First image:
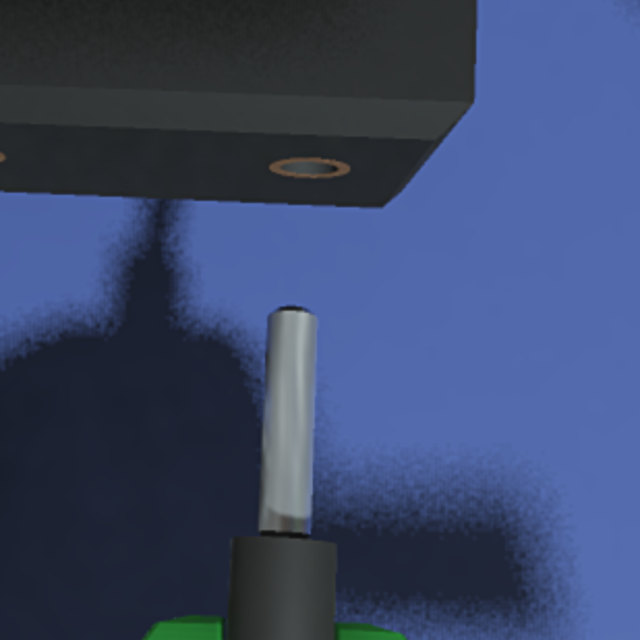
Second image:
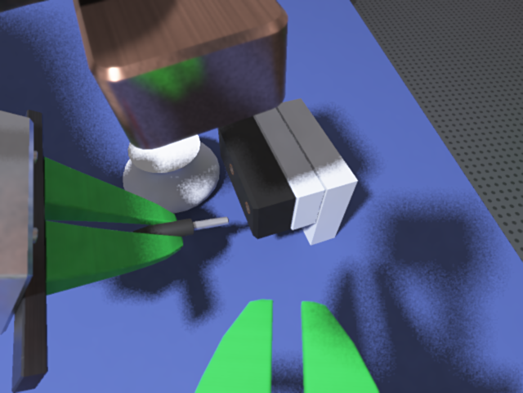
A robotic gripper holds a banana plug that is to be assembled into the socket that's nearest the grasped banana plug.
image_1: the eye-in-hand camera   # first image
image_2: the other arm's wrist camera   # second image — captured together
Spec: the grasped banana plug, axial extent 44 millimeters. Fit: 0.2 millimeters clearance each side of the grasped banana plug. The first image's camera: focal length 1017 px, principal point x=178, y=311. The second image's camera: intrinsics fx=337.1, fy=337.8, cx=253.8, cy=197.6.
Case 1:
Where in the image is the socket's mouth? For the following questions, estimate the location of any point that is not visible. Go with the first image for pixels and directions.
x=309, y=167
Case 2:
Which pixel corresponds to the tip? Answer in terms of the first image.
x=292, y=310
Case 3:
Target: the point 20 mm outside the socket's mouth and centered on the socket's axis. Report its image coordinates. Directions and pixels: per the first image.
x=297, y=438
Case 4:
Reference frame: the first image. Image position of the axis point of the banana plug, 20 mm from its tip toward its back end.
x=282, y=568
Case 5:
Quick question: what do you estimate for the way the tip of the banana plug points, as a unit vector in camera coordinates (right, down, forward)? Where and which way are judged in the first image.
[0.07, -0.96, 0.28]
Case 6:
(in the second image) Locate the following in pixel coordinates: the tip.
x=228, y=220
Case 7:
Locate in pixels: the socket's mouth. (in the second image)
x=247, y=207
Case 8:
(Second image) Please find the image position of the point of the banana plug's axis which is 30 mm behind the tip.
x=165, y=231
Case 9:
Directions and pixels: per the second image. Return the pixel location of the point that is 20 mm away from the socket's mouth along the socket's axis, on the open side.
x=207, y=219
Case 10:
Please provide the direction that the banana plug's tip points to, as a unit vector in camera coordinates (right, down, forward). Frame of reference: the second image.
[0.92, -0.14, 0.36]
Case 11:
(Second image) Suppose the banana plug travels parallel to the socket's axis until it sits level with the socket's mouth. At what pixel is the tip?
x=247, y=214
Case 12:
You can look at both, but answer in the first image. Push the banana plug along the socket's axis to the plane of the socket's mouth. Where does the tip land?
x=298, y=186
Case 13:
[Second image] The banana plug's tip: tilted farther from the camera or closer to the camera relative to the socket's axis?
farther
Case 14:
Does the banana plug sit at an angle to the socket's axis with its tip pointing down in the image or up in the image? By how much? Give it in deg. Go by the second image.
down, 6°
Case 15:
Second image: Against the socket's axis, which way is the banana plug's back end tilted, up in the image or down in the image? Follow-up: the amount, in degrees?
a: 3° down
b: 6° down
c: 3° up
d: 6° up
d
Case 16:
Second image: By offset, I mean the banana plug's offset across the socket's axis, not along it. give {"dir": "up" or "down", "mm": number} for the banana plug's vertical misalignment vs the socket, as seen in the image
{"dir": "down", "mm": 3.1}
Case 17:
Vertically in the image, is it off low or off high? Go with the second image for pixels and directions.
Low
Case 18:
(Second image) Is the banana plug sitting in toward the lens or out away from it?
out
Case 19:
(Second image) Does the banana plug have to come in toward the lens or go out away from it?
in
